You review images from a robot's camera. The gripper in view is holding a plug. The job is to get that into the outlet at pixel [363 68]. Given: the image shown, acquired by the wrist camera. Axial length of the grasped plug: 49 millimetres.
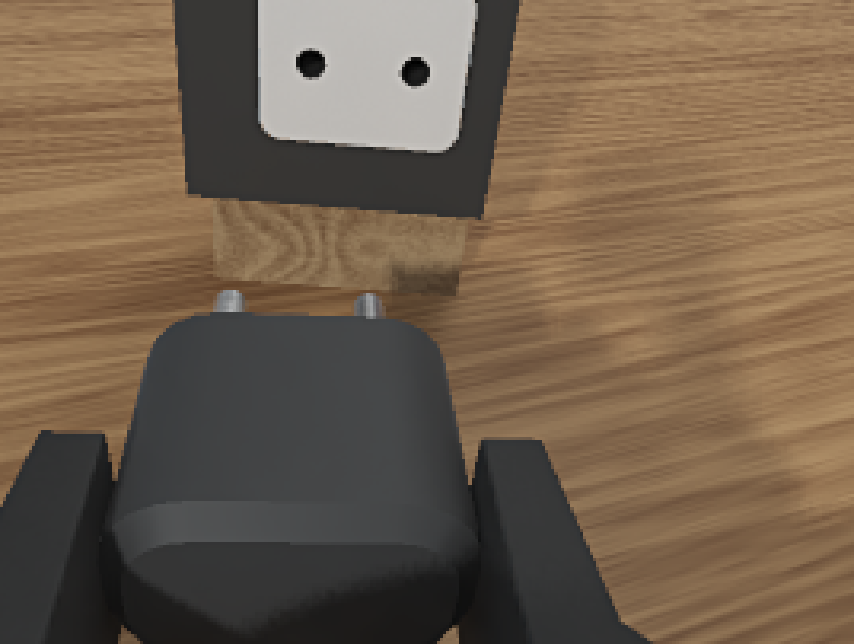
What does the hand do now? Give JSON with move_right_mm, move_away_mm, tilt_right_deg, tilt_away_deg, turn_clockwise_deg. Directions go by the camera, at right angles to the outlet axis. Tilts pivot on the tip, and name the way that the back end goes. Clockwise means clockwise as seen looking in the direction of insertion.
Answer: {"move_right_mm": 4.2, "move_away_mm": -15.1, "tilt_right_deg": -5, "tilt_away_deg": 1, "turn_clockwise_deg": 0}
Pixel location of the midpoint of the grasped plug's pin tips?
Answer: (299, 302)
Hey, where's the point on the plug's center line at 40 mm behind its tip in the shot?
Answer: (294, 528)
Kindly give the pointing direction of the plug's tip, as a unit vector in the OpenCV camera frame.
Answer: [-0.05, -0.62, 0.79]
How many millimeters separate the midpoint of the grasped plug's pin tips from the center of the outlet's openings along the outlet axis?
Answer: 54.5 mm
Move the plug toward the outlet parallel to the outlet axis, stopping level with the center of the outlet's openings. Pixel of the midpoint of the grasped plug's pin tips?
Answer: (329, 141)
